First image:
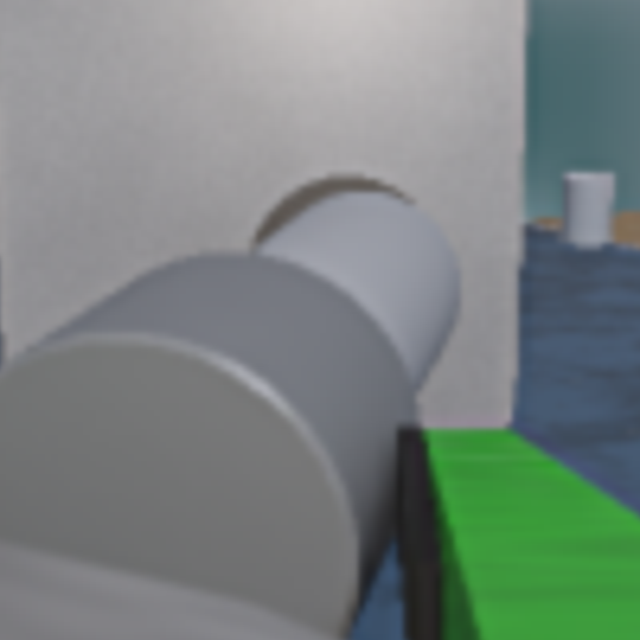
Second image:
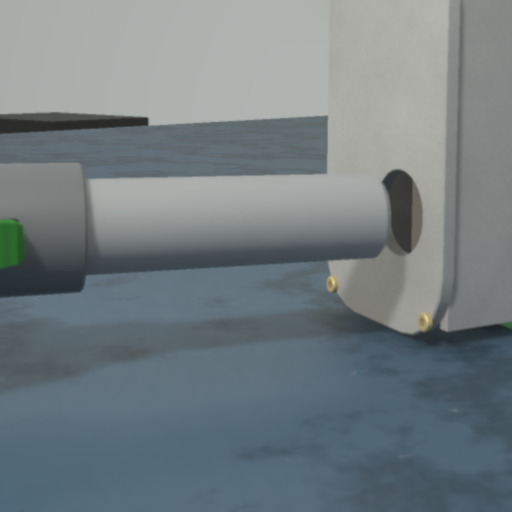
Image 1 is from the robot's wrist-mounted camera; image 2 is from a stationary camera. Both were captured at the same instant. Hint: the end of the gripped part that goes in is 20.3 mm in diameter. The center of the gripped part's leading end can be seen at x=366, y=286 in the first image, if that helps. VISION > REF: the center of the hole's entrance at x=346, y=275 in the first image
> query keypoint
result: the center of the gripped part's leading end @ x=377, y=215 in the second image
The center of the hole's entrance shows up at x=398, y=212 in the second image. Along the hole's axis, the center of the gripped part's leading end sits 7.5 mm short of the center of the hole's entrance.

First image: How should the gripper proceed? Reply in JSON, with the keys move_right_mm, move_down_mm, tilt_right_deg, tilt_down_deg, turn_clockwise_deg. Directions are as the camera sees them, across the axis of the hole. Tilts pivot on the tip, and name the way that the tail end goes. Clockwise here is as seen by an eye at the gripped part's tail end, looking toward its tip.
{"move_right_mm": -2.1, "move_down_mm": 0.1, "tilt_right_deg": 9, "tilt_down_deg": 0, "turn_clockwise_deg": 0}
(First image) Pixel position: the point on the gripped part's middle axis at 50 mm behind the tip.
x=280, y=386
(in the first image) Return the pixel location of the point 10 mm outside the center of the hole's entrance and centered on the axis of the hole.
x=346, y=291
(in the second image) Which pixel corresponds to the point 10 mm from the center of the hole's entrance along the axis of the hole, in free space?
x=363, y=215
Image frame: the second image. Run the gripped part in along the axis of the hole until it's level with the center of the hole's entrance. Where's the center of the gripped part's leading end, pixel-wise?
x=403, y=213
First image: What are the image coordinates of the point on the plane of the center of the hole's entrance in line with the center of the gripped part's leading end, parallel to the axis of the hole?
x=365, y=274
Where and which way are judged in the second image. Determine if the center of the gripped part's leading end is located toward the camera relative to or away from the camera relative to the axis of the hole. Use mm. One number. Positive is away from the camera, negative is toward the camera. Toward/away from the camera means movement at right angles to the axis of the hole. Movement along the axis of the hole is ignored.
-2.1
